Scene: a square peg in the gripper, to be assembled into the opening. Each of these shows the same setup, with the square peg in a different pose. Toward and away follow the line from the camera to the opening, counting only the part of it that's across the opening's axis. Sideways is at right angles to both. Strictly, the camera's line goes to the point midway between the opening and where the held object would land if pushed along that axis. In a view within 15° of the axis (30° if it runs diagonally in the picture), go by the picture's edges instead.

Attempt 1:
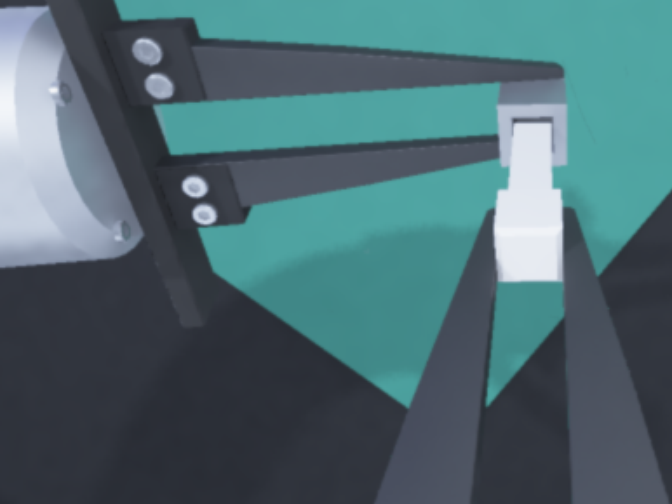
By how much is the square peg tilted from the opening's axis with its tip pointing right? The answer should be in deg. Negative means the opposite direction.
0
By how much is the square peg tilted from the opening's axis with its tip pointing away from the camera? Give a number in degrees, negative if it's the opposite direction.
0
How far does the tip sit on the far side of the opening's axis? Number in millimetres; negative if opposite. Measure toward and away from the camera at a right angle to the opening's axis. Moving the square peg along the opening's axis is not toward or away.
0.0

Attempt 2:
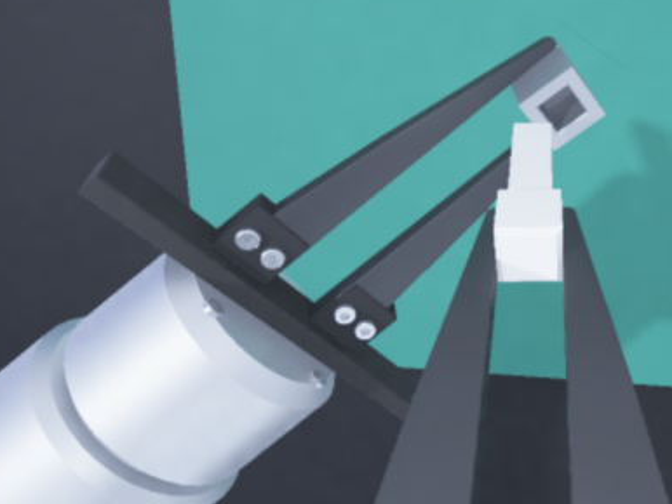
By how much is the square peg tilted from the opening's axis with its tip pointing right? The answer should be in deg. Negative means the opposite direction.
+10

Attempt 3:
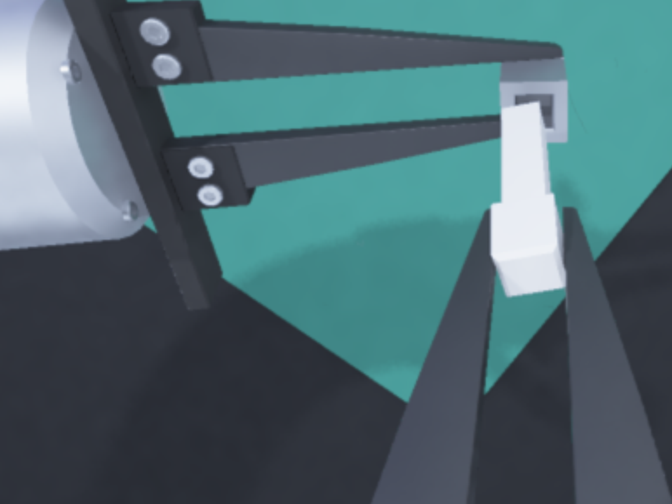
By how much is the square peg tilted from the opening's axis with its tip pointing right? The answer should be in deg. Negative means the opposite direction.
-1
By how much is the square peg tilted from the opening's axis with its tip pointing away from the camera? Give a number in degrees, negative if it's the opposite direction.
-11
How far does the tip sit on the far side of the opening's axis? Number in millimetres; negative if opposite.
-2.5

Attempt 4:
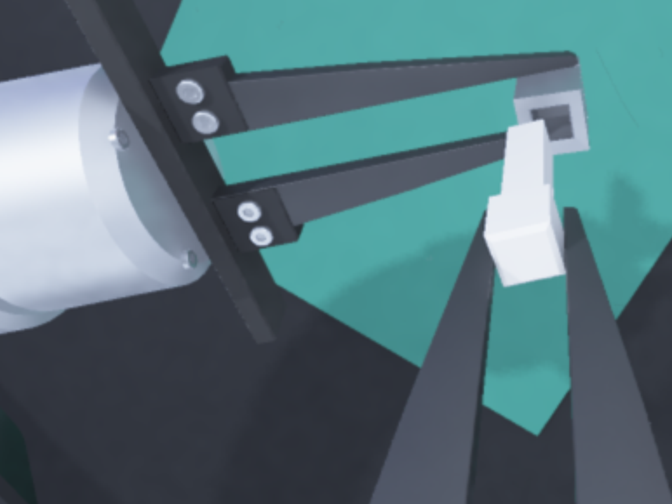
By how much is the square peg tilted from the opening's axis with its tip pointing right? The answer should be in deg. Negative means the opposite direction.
-2
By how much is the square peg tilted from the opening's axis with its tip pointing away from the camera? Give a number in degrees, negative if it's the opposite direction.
0
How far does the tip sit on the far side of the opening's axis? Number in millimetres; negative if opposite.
+0.9

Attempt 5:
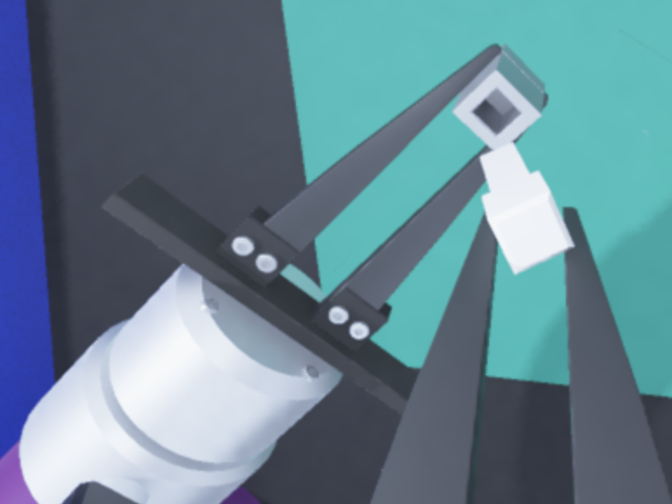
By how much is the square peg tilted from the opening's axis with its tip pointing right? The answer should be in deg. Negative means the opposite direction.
-9
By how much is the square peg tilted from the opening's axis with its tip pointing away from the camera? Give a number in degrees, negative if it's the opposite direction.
+13
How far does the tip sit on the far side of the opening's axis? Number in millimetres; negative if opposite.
+5.9

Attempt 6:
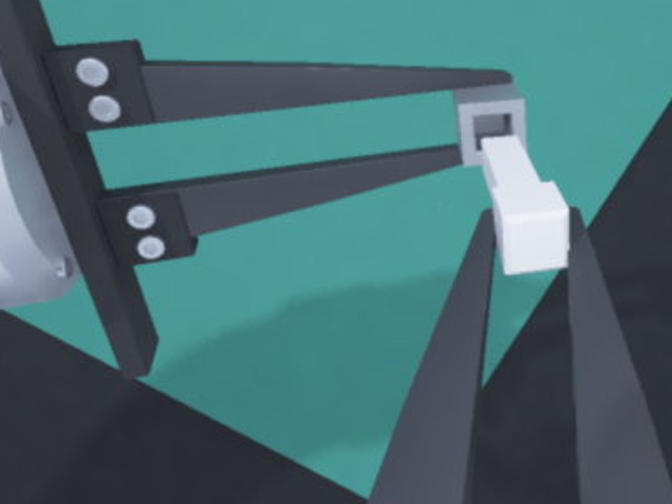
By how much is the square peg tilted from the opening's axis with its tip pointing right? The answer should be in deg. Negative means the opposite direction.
0
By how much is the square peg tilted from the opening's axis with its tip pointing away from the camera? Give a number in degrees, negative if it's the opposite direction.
0
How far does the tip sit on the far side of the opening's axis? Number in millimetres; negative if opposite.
+1.9

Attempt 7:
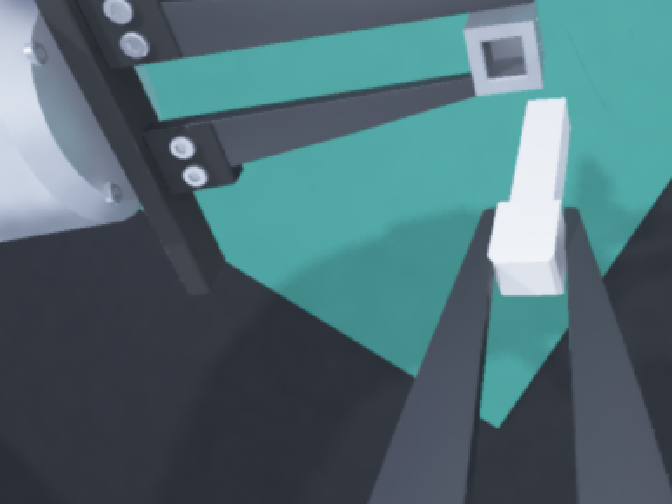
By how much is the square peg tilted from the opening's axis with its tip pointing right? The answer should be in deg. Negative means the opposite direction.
+3
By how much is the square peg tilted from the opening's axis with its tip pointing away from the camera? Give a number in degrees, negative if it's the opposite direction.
-16
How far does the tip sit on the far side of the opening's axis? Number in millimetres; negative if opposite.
+7.9

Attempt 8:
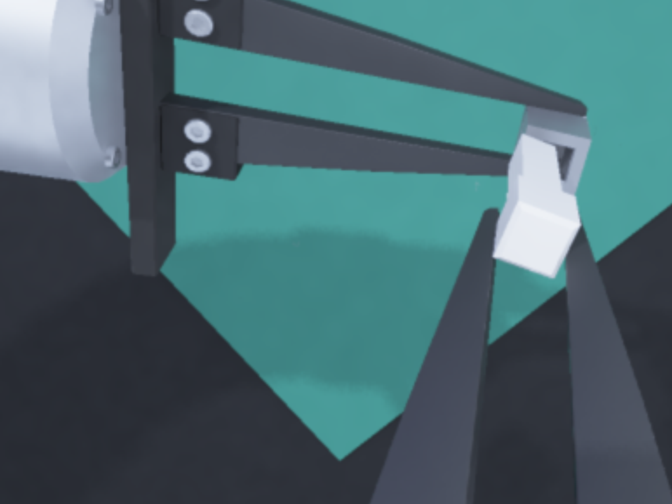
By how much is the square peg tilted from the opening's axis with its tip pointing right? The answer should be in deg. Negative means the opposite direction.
-1
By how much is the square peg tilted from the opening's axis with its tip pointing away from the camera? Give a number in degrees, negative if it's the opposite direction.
+4
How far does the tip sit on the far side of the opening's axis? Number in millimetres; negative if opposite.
-4.0
